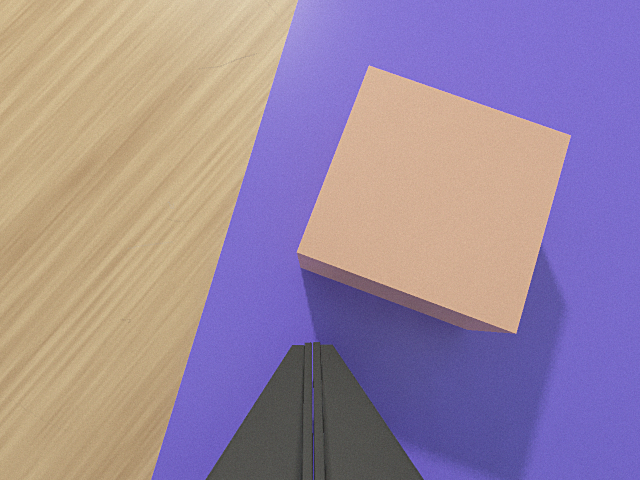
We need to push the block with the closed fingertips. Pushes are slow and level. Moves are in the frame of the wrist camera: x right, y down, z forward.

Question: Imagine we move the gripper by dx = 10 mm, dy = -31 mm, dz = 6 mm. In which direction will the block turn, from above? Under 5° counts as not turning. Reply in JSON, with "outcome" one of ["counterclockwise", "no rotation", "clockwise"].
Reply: {"outcome": "clockwise"}
